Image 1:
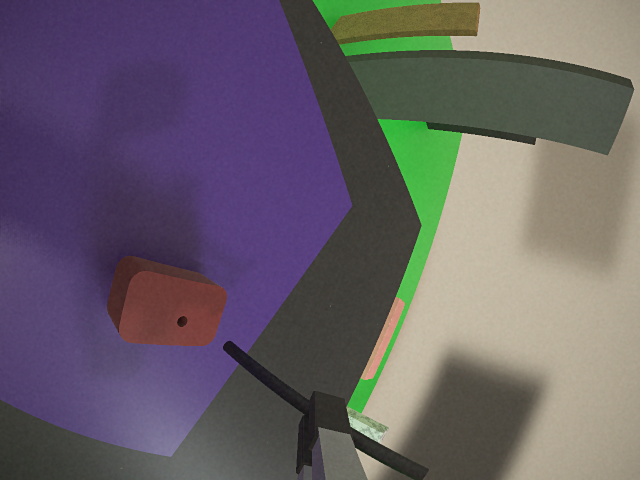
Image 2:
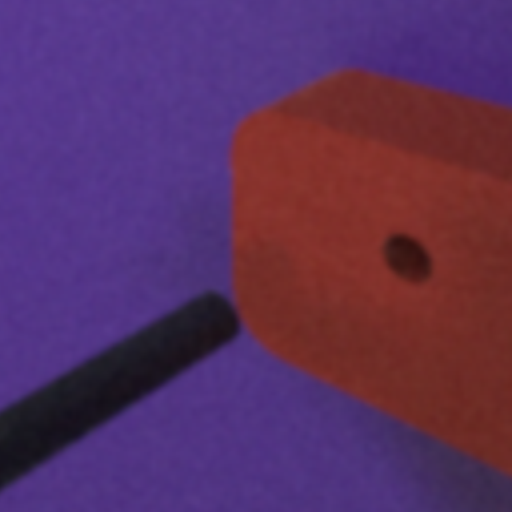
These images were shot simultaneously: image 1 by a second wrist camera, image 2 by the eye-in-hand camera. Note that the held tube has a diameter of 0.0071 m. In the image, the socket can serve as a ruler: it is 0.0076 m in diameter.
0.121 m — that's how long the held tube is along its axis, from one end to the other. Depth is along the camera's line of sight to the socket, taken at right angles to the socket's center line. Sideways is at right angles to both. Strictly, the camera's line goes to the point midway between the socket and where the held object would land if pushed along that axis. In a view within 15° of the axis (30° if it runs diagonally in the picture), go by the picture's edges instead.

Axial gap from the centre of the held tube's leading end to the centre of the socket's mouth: 33.1 mm
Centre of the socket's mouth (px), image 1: (182, 321)
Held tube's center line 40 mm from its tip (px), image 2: (32, 430)
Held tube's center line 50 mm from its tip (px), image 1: (291, 396)
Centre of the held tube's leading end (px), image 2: (217, 316)
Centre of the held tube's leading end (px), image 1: (227, 346)
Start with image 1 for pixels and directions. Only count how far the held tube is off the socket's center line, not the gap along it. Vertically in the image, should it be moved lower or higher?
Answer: Lower
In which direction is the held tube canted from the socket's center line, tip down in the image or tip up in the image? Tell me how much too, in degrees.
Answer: Up, 2°
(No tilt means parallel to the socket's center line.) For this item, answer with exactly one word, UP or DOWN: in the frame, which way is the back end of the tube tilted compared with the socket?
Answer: DOWN
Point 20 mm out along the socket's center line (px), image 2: (344, 309)
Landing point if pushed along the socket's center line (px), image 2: (331, 236)
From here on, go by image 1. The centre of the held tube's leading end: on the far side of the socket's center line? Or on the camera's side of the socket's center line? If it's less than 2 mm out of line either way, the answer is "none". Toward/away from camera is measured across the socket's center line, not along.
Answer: Far side
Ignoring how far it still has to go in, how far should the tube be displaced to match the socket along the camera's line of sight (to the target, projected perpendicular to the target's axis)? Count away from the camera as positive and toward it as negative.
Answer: -9.8 mm
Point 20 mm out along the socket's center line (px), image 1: (198, 336)
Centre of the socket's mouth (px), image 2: (407, 258)
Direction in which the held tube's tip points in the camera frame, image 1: [-0.78, -0.28, 0.56]
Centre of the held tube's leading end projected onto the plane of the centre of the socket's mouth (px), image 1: (198, 321)
